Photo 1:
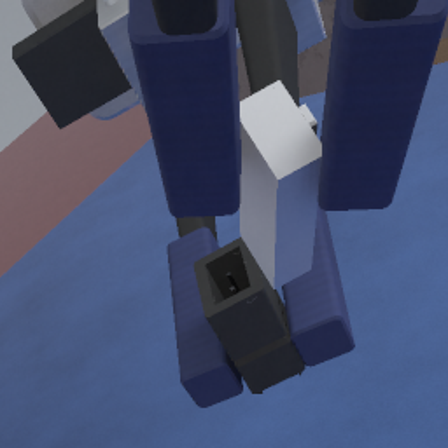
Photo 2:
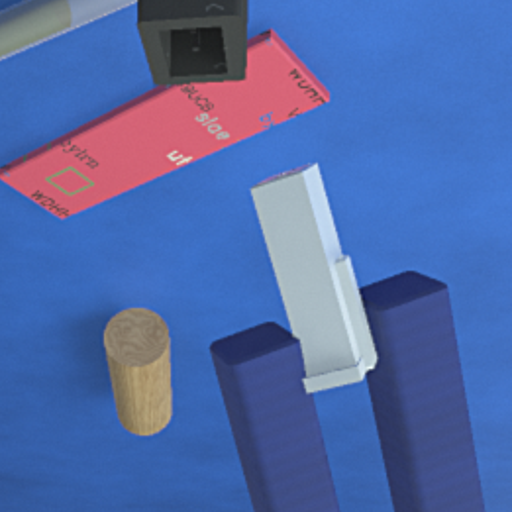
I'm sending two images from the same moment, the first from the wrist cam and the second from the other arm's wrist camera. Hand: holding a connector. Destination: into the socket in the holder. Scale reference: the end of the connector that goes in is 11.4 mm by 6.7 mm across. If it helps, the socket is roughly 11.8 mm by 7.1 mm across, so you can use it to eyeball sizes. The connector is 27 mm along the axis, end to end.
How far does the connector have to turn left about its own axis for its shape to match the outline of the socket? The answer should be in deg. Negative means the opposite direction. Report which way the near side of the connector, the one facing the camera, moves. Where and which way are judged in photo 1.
14
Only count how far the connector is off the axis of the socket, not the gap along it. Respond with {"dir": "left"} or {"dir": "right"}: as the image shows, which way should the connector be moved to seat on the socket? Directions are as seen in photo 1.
{"dir": "left"}
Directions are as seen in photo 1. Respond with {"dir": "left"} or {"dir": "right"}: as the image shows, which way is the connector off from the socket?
{"dir": "right"}
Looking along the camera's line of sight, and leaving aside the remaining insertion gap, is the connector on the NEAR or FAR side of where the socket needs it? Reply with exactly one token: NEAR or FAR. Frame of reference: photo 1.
NEAR
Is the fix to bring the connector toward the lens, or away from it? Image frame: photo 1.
Away from the lens, 15.3 mm.
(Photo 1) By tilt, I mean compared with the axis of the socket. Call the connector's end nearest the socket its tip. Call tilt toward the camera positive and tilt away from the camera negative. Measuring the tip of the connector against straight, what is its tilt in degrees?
-24°
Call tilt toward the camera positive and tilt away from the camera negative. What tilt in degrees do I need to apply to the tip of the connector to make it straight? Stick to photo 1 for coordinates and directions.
+24°
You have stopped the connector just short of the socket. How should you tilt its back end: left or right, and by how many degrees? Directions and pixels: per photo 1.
Left, 14°
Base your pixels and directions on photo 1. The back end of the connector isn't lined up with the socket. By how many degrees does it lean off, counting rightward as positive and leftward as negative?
+14°
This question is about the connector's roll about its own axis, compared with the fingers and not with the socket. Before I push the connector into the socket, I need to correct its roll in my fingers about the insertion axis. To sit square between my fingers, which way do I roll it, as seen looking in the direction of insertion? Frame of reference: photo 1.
Clockwise
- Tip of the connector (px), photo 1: [275, 253]
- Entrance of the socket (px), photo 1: [227, 275]
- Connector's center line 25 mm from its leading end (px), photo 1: [278, 143]
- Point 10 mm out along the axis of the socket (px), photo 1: [204, 233]
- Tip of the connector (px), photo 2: [284, 173]
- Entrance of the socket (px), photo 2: [194, 53]
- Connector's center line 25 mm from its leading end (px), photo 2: [336, 355]
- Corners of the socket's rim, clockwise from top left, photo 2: [157, 30], [221, 26], [227, 73], [169, 77]
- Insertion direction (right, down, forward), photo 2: [0.03, -1.00, 0.07]
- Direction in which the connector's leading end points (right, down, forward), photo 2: [-0.33, -0.92, -0.22]
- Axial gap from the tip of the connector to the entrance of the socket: 10.0 mm
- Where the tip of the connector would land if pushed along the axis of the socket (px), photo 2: [285, 98]
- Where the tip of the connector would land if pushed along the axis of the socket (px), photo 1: [296, 297]
